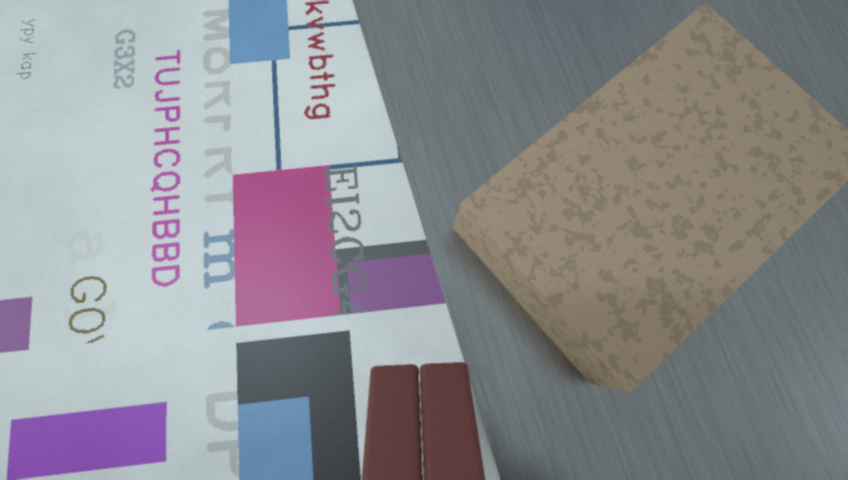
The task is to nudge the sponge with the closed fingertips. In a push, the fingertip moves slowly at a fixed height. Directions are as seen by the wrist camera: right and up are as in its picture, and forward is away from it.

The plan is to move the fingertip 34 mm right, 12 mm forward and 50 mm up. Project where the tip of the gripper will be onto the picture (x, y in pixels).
(537, 208)

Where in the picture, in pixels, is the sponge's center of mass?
(647, 194)

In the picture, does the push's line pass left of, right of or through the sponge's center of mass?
Left of it

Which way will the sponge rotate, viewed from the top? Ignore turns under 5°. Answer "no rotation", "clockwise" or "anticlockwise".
clockwise
